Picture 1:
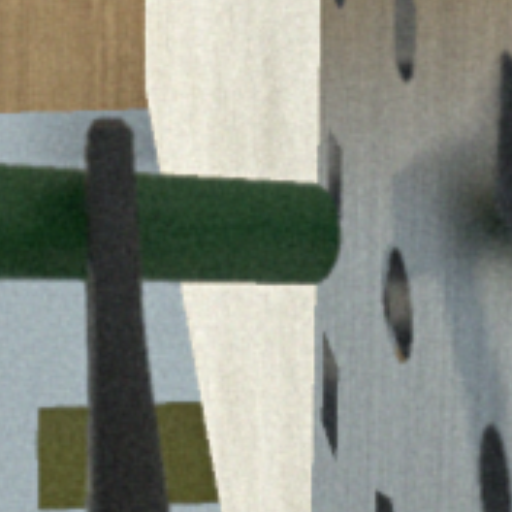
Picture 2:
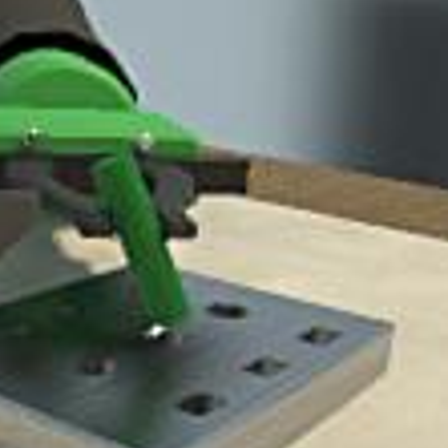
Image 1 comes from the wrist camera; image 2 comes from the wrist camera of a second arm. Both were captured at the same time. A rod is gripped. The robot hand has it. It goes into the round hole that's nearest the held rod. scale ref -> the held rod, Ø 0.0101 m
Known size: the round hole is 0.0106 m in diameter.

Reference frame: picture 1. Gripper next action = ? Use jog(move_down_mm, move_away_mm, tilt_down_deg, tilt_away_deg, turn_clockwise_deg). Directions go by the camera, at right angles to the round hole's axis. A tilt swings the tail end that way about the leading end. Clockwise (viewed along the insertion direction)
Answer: jog(6.9, -1.3, 3, 25, 0)
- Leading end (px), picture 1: (314, 233)
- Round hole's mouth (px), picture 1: (396, 302)
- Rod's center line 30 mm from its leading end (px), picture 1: (48, 222)
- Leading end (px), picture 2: (172, 318)
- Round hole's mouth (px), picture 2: (167, 337)
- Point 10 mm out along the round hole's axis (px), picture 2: (171, 298)
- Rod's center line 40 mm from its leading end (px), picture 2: (111, 163)
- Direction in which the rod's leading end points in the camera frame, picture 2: [0.38, 0.92, 0.05]
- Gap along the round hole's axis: 7 mm
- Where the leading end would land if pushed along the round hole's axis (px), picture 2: (170, 347)
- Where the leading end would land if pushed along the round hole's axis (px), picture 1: (386, 230)
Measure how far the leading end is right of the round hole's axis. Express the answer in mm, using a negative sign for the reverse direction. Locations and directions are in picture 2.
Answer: 1
